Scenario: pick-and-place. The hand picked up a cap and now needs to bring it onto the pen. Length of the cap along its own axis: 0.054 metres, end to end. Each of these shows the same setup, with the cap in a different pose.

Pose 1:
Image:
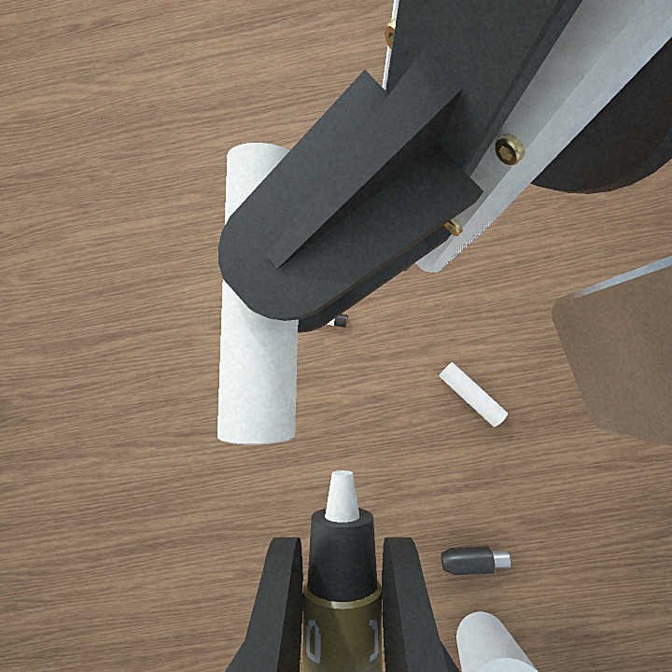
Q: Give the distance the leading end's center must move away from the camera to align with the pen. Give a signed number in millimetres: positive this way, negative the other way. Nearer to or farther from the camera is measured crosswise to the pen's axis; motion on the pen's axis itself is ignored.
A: -12.2

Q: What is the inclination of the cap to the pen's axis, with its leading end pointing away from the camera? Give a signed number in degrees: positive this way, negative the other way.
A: 3

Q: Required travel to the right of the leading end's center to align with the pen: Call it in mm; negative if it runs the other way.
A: 15.2
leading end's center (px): x=256, y=436
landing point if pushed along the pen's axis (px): x=256, y=460

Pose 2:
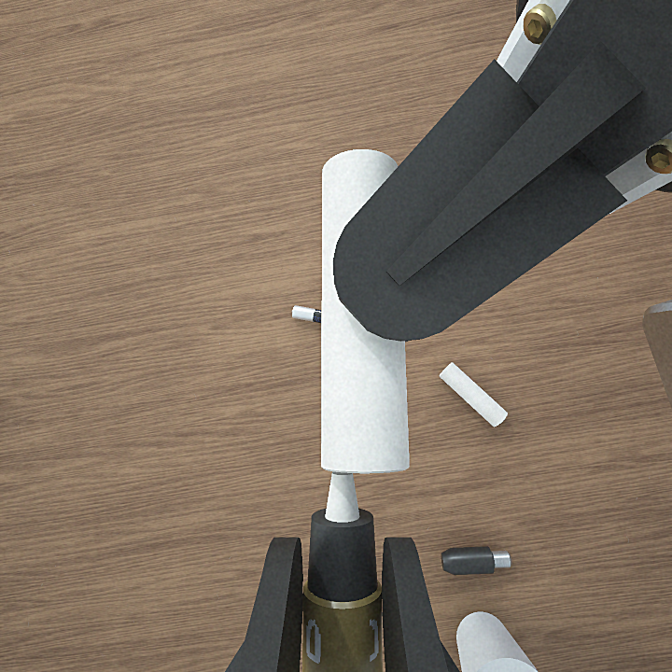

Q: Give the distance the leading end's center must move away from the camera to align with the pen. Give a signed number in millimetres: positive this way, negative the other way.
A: -0.1

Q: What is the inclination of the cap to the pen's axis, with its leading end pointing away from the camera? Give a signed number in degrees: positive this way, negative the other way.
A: -5

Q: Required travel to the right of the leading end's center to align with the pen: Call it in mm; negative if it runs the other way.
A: -3.8
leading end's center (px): x=365, y=467
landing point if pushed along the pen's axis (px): x=365, y=472

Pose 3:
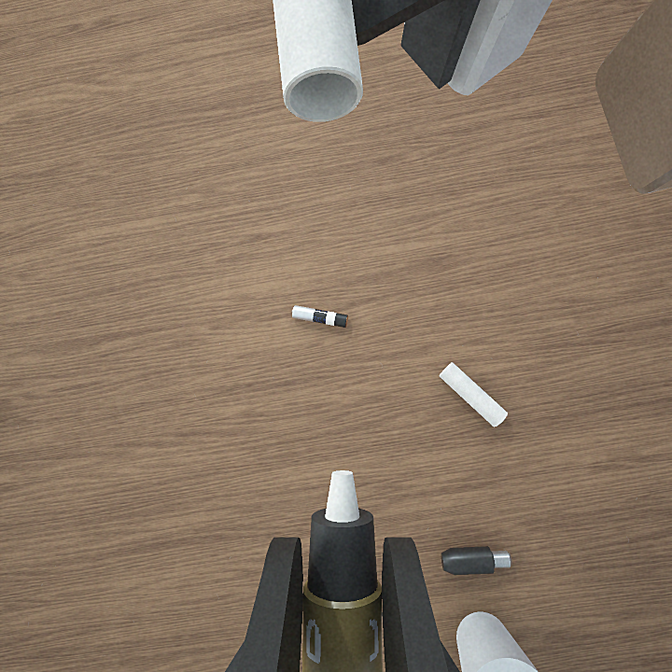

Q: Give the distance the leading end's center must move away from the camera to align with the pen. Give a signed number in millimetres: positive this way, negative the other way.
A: -0.2

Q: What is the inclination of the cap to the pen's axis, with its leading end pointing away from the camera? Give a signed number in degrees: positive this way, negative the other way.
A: 0

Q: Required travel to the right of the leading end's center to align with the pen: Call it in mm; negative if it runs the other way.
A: 3.4
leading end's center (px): x=323, y=98
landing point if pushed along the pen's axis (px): x=321, y=472

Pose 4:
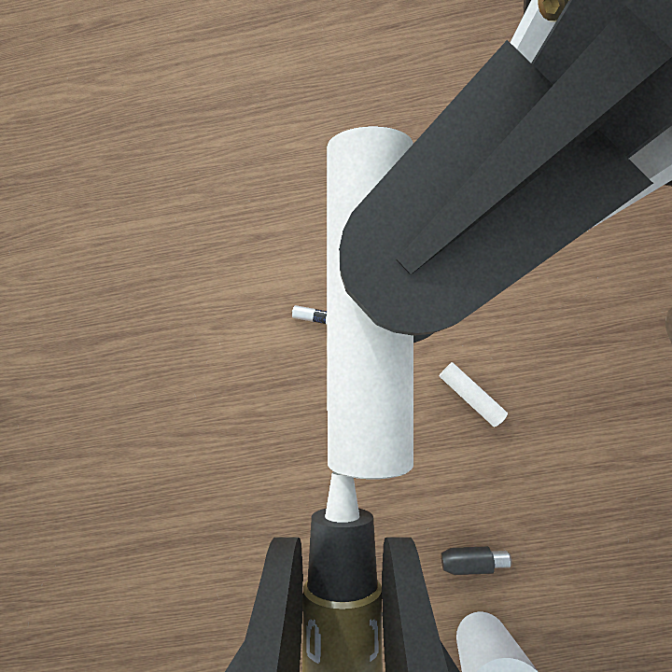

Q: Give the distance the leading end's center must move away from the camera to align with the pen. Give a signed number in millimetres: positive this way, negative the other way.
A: -2.1

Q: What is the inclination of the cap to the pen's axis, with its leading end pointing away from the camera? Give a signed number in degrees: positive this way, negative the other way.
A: 6

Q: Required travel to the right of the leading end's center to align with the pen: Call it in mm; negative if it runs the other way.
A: -4.7
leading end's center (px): x=370, y=464
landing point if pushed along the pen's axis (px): x=370, y=470

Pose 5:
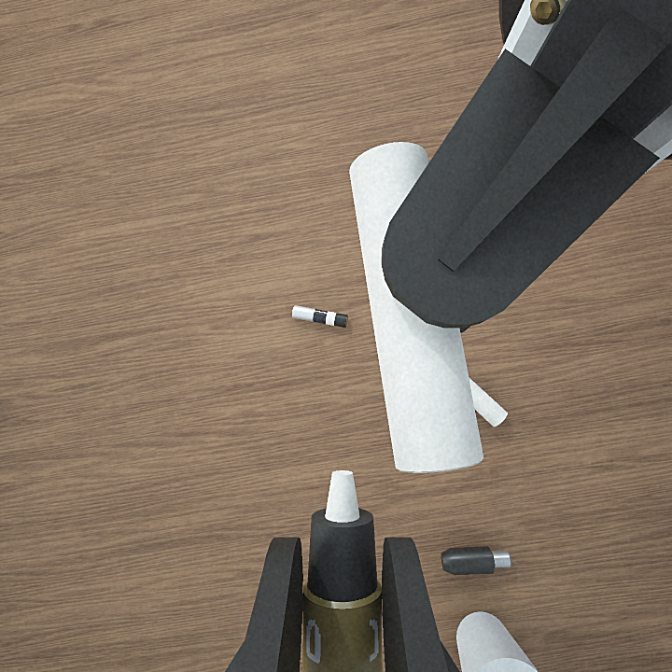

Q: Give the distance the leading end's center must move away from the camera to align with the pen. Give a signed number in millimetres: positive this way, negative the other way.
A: -2.5

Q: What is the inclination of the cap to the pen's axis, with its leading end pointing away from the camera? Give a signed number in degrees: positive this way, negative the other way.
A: -1

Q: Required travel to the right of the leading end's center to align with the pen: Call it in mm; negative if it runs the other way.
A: -16.1
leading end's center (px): x=438, y=463
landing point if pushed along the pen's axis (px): x=439, y=471

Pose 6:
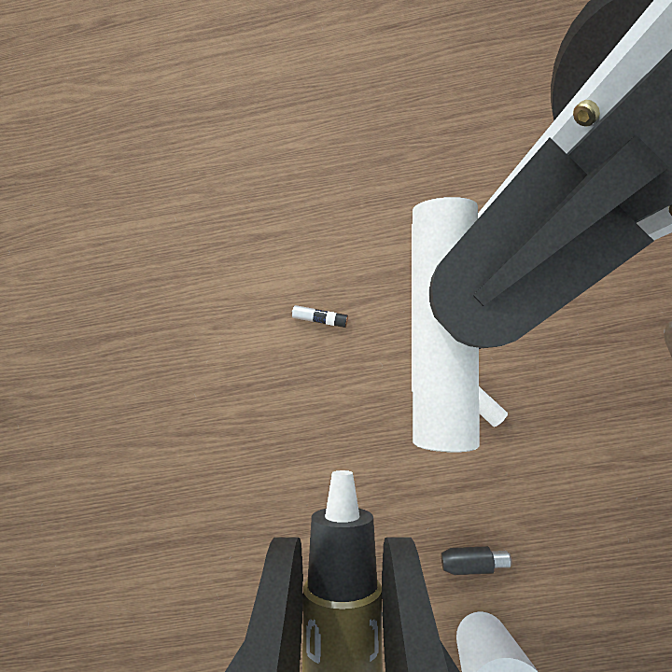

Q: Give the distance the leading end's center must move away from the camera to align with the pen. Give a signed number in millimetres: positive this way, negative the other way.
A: -28.3

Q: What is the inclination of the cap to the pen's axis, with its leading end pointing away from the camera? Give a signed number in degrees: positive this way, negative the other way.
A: 4

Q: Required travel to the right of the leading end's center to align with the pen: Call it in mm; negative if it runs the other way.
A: -19.7
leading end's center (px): x=445, y=444
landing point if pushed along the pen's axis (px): x=445, y=447

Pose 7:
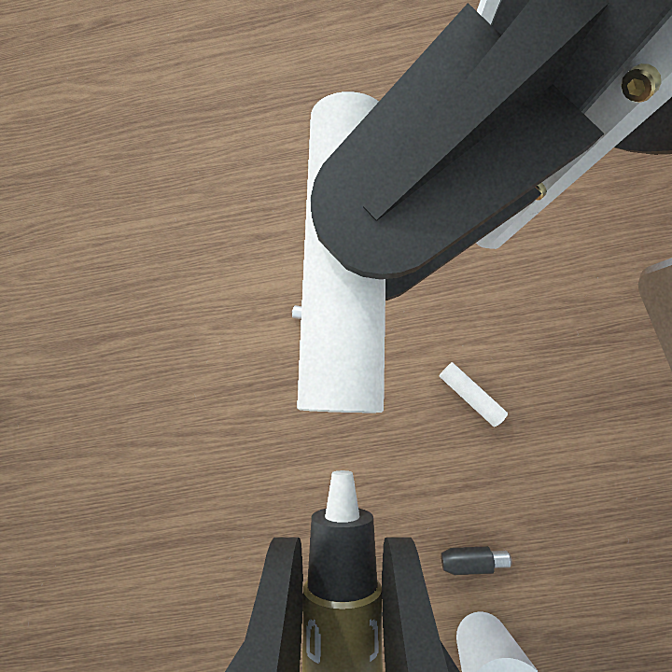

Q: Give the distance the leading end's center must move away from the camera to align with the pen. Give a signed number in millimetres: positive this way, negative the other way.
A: -0.3

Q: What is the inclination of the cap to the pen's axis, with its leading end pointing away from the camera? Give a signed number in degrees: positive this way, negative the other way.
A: -3

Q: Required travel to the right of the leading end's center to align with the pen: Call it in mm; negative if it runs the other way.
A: 0.3
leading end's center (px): x=340, y=410
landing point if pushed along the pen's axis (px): x=340, y=472

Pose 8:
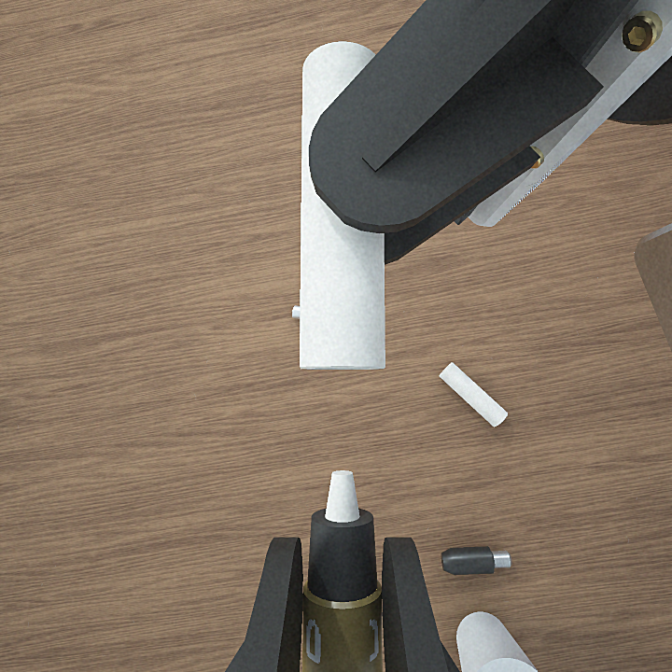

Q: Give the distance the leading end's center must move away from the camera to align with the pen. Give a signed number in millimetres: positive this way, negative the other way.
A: 0.0

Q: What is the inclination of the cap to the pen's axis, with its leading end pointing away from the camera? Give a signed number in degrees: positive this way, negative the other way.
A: 0

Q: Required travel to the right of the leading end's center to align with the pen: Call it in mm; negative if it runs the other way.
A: 0.0
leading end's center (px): x=342, y=369
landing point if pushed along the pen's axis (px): x=342, y=472
